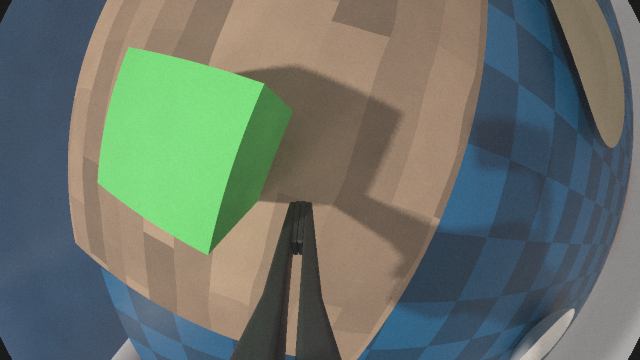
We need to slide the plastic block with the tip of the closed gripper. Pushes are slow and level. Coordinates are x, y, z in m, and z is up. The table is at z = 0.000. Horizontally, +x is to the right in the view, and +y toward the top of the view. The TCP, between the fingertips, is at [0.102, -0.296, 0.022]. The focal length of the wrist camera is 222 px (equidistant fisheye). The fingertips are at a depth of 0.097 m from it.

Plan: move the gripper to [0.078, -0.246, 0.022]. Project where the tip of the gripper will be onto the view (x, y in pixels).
[245, 93]

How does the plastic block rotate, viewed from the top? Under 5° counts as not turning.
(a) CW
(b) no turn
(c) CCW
c
